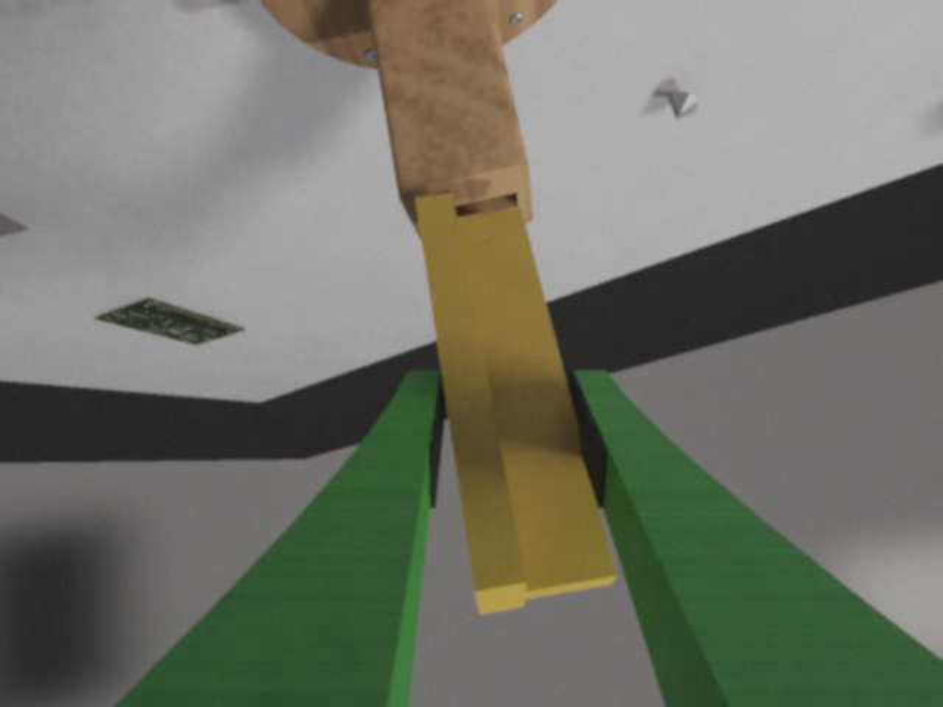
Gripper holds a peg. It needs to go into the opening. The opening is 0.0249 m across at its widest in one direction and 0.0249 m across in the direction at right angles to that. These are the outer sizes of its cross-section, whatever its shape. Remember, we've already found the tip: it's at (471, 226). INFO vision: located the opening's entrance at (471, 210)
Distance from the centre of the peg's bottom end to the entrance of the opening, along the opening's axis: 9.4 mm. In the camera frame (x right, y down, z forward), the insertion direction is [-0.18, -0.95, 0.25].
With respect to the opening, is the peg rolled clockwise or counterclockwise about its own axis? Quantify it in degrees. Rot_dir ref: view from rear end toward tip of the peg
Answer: Clockwise, 7°
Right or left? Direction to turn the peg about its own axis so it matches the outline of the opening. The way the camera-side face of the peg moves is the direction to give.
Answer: Left
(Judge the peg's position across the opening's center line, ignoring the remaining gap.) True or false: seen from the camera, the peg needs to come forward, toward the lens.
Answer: False
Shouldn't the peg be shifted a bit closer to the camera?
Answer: No
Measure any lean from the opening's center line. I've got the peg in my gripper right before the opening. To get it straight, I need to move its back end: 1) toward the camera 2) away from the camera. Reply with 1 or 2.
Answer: 2
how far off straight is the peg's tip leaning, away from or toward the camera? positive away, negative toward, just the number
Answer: +15°
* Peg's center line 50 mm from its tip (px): (508, 409)
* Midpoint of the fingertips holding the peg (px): (506, 390)
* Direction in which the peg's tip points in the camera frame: [-0.16, -0.85, 0.50]
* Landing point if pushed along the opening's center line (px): (464, 191)
